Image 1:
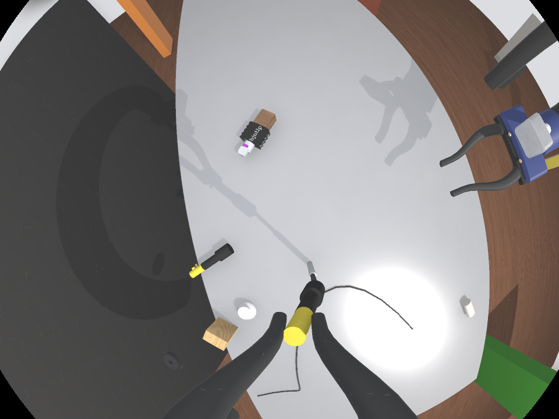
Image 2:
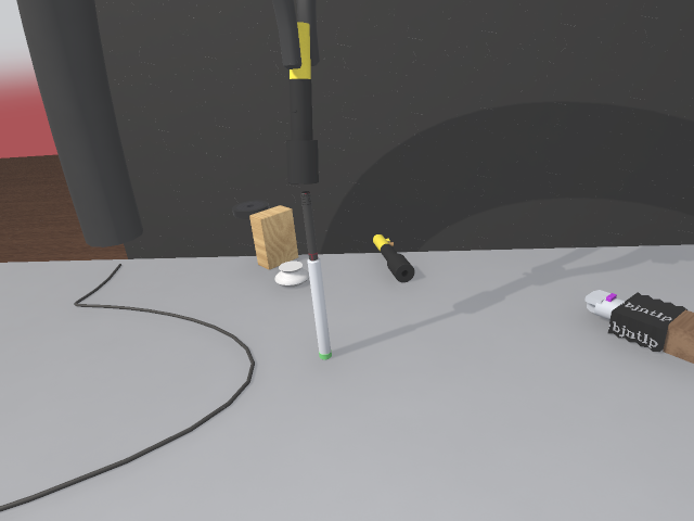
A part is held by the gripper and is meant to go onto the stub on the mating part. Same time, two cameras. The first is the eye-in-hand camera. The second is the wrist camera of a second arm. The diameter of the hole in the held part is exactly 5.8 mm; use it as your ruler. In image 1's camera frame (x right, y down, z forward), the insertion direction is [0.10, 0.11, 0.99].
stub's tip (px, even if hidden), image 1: (315, 286)
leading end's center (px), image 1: (314, 289)
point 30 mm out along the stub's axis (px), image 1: (318, 298)
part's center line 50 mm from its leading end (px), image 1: (304, 312)
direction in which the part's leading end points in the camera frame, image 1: [0.28, 0.11, 0.95]
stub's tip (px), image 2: (305, 192)
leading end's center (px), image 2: (303, 182)
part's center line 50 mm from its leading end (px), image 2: (300, 87)
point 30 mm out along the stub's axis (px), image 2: (298, 137)
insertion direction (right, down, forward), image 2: [0.08, 0.91, 0.41]
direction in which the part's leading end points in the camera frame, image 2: [0.01, 0.97, 0.26]
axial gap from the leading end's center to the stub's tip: 5 mm
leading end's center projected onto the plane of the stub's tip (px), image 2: (304, 191)
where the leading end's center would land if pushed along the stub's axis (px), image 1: (314, 287)
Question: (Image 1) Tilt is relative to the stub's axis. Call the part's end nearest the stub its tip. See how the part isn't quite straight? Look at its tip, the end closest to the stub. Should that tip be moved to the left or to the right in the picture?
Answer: Left
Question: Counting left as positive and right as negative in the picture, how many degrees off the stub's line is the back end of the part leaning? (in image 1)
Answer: 10°
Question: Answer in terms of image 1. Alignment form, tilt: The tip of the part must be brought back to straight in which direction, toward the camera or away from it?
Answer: The tip must be brought back 3° toward the camera.
